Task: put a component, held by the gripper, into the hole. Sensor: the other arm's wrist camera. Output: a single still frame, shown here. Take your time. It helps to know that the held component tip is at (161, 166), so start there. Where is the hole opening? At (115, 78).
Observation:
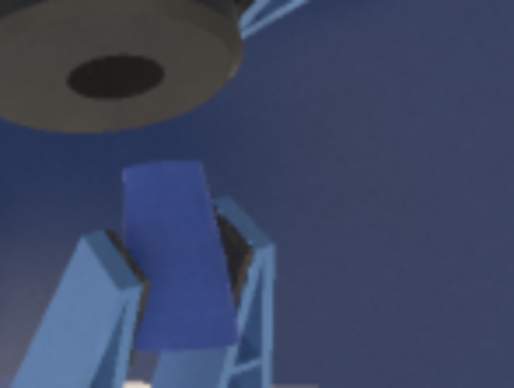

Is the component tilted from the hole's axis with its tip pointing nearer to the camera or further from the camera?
nearer
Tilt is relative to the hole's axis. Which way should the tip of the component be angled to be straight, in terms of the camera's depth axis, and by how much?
Away from the camera, 13°
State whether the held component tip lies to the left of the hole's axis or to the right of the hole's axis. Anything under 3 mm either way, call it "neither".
right
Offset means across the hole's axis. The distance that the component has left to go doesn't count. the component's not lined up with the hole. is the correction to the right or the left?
to the left
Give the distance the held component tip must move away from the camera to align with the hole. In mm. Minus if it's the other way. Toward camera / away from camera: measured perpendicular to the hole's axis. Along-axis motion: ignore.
-8.0
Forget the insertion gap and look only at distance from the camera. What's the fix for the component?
Move it toward the camera.
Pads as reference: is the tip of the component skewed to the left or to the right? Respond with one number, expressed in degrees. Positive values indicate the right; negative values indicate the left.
10
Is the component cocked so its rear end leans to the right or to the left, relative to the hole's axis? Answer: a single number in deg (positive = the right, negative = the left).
1
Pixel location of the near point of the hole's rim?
(111, 55)
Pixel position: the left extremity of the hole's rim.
(67, 84)
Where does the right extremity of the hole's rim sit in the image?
(164, 73)
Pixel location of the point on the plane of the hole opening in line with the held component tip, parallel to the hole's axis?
(152, 98)
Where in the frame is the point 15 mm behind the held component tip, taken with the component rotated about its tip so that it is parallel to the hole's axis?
(175, 271)
